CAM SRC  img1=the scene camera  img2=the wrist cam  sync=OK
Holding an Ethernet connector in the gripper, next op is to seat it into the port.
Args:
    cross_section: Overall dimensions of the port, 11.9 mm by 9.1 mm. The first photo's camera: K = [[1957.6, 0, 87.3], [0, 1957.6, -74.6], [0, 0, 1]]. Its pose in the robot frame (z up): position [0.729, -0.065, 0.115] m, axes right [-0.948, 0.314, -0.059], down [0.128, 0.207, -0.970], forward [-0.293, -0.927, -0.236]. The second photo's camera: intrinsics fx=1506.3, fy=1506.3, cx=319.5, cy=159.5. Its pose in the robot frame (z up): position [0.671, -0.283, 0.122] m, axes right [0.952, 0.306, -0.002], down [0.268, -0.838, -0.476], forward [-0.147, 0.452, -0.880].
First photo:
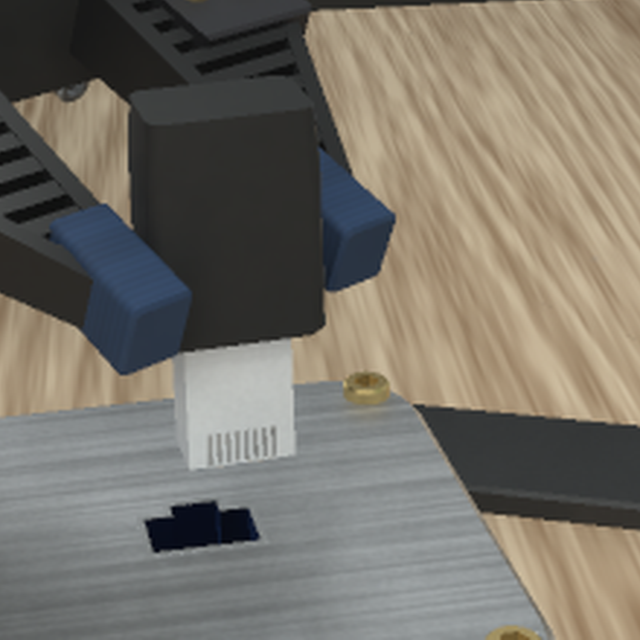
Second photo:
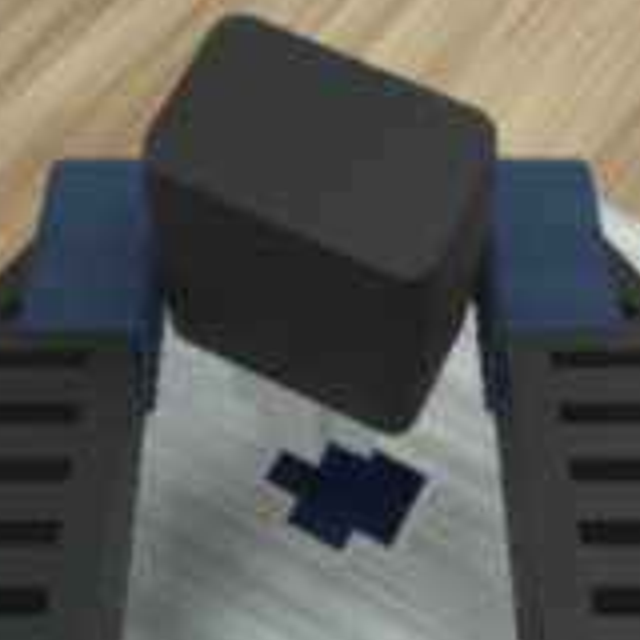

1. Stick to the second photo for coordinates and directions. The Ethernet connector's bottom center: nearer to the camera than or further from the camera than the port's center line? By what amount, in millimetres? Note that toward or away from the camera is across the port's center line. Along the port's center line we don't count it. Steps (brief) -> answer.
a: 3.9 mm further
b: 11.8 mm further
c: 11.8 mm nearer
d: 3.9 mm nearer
The second photo: bottom at x=319, y=390, port at x=346, y=478
The first photo: bottom at x=235, y=449, port at x=201, y=529
Let g be the gap along the axis, d the offset away from the second photo's camera, and s the offset to the right in the second photo
s ≈ -2.3 mm
In the second photo it looks 6.6 mm out along the axis: 0.28 g + 0.96 d + 0.03 s = 6.6
In the first photo it looks 8.2 mm out along the axis: 0.86 g - 0.41 d - 0.31 s = 8.2
Solving: g = 10.6 mm, d = 3.9 mm
So: a

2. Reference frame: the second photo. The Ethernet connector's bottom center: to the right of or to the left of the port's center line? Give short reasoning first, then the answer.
Bottom at x=319, y=390, port at x=346, y=478
Gap along the axis ≈ 10.6 mm
Pushed straight in, it lands at x=320, y=433
Its miss has a component of 27.0 px to the left
Scale that way ≈ 11.94 px/mm
Offset = 27.0 / 11.94 = 2.3 mm
So: left

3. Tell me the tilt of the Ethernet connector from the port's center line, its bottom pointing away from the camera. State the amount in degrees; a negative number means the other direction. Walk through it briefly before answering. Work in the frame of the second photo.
If it were straight, the Ethernet connector would be seen about 20° from end-on
It's seen about 20° from end-on
Its tail end leans 20 - 20 = 0°
So: 0

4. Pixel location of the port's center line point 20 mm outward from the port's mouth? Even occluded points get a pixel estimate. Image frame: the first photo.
x=193, y=364

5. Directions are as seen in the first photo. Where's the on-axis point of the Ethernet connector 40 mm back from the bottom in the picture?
x=220, y=99

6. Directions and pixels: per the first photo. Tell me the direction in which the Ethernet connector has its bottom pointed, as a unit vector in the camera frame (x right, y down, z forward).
[0.06, 0.97, 0.24]

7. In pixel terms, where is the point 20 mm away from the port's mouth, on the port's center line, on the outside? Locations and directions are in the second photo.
x=350, y=397

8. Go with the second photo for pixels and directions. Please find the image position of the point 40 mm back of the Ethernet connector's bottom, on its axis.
x=319, y=139

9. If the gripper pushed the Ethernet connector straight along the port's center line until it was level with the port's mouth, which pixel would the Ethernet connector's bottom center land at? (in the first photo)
x=239, y=536
